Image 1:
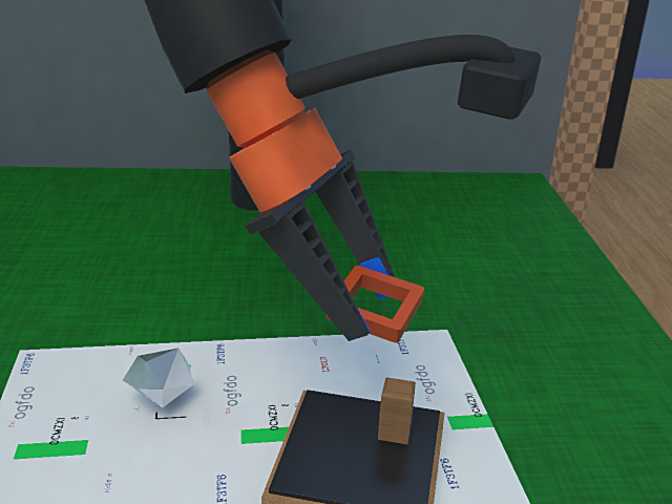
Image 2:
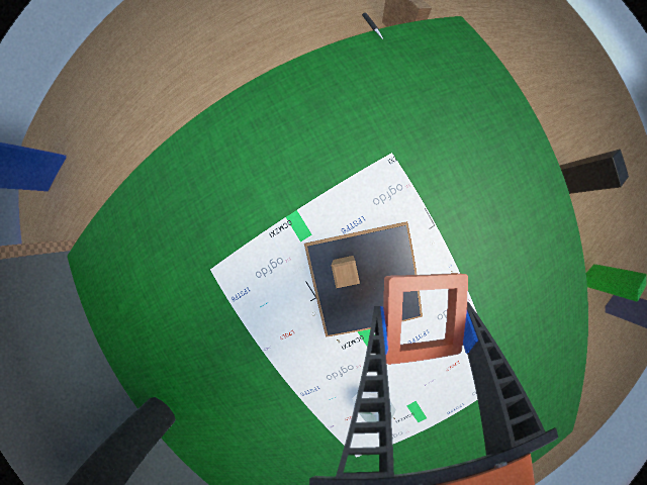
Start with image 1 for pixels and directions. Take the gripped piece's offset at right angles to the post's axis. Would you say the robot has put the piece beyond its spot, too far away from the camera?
No
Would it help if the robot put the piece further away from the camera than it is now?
Yes
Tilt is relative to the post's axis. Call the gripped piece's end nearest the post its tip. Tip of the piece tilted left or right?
Left
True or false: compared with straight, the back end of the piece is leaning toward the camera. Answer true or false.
true
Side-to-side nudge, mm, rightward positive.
19.0 mm
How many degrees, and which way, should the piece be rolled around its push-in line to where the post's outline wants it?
12° counterclockwise.
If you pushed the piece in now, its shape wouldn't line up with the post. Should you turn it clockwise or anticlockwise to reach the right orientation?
Turn it anticlockwise.
